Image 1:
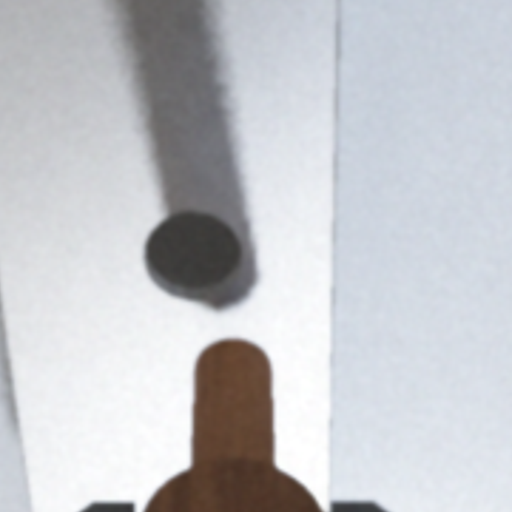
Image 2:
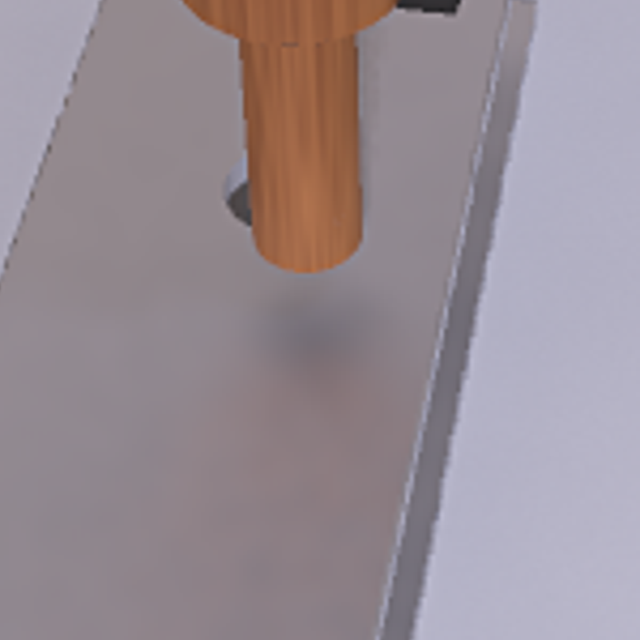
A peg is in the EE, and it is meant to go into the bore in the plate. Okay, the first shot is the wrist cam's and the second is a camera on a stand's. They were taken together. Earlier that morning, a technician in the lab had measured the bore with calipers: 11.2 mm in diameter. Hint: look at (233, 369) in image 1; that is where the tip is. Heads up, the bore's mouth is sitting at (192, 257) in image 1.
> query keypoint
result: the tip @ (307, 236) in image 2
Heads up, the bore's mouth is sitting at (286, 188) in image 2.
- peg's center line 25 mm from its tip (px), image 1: (233, 504)
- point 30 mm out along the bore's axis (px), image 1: (185, 406)
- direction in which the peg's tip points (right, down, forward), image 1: [0.00, -0.63, 0.78]
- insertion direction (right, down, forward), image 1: [0.00, -0.63, 0.78]
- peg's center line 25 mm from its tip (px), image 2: (296, 11)
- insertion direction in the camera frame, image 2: [0.03, 0.71, 0.70]
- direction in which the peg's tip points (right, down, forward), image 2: [0.03, 0.71, 0.70]
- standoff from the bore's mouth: 6.0 mm
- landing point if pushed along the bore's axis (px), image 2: (310, 285)
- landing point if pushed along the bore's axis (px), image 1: (233, 342)
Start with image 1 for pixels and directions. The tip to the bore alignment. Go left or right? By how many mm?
left, 4.8 mm
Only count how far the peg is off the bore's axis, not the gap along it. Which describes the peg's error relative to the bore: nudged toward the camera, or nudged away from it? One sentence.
It's nudged away from the camera.
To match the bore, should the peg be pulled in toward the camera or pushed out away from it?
Pulled in
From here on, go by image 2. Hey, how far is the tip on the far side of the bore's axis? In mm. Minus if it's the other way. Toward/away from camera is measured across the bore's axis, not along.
-11.8
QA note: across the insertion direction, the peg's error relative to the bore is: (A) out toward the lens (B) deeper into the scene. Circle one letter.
A
